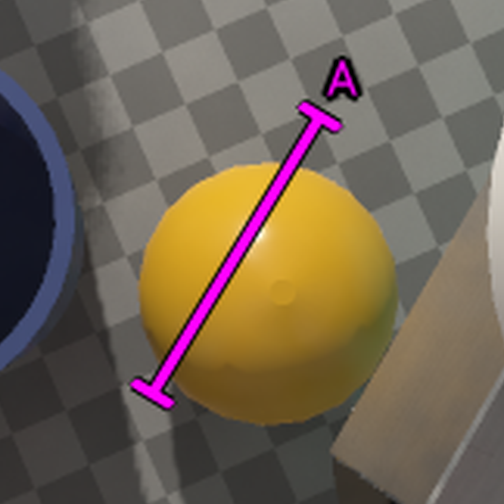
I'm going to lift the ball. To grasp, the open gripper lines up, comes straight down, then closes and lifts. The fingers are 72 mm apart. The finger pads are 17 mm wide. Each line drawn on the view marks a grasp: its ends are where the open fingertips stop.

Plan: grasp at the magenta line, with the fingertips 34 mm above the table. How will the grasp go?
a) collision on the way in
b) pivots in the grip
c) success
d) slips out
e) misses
c
